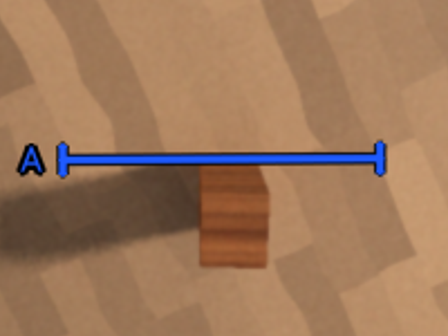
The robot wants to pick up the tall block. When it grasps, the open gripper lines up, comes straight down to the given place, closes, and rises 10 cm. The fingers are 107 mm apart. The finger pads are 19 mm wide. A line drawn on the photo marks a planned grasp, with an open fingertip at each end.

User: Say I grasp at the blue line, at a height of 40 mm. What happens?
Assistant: It's held firmly, and lifts cleanly.
